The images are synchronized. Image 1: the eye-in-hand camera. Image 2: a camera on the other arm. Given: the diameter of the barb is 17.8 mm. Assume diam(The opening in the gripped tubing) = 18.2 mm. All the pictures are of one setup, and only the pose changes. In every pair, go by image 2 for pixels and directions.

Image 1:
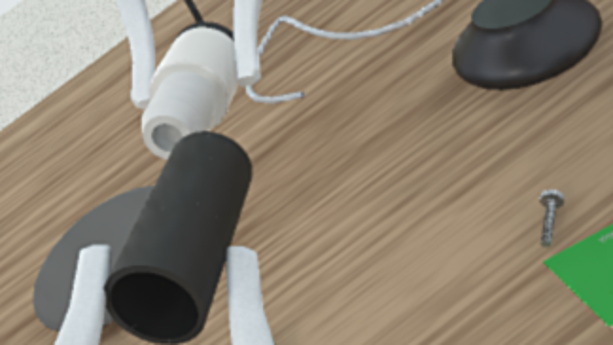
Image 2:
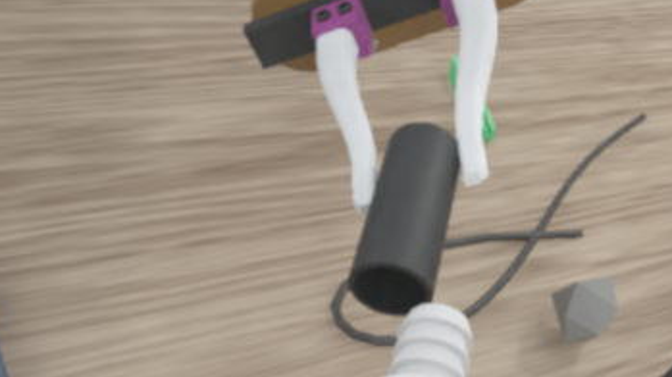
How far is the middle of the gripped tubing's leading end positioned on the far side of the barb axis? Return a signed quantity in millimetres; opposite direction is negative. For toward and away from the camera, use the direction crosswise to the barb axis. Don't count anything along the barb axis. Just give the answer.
+6.3
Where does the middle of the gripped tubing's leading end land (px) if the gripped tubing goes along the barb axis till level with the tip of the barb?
[381, 324]

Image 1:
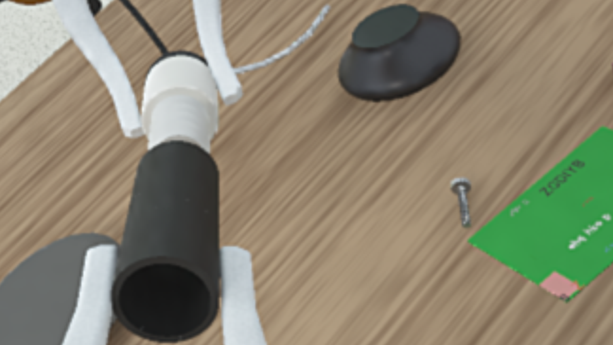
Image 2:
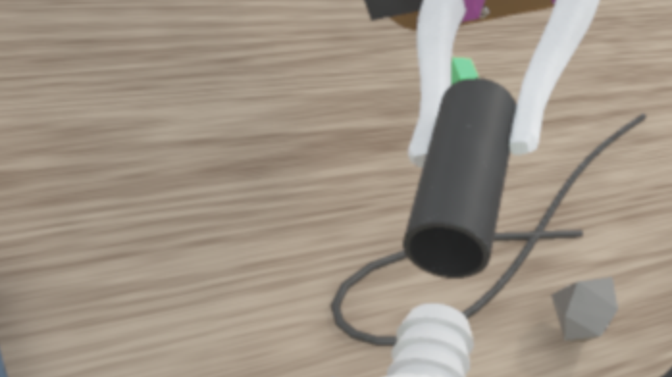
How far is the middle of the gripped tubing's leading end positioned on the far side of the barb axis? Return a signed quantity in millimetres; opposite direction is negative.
-3.8
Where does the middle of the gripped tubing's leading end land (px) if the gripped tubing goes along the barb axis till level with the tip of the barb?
[433, 311]

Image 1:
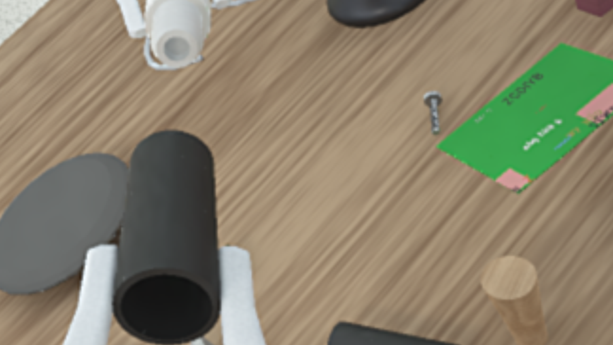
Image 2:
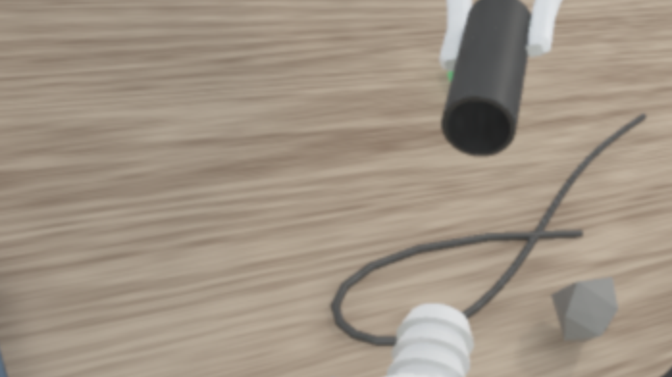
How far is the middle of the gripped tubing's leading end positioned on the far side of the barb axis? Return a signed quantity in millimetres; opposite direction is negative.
0.0
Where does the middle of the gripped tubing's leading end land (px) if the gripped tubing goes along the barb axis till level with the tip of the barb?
[438, 322]
